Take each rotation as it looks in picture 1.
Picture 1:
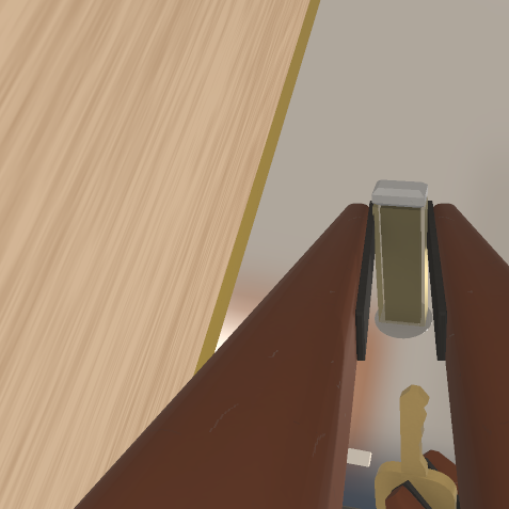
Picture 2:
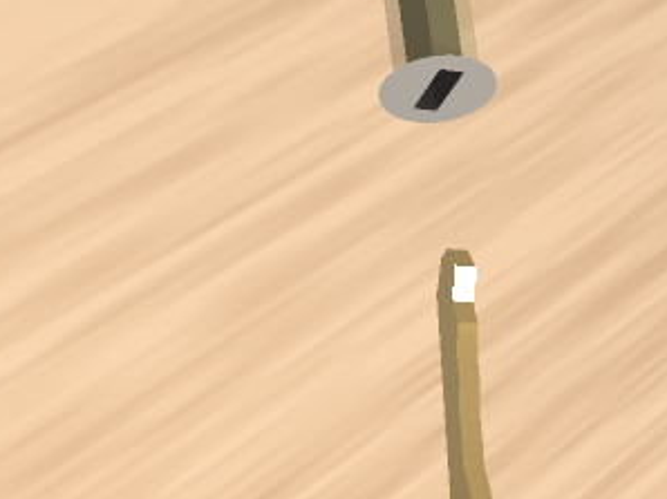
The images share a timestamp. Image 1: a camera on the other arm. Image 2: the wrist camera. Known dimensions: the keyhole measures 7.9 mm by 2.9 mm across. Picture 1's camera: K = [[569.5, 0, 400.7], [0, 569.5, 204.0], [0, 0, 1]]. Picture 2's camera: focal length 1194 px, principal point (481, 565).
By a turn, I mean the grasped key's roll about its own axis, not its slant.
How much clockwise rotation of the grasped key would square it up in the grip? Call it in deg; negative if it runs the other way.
19

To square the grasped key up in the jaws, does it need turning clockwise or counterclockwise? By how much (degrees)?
clockwise, 19°

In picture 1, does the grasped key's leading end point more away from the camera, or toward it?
toward

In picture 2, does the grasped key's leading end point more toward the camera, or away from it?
away
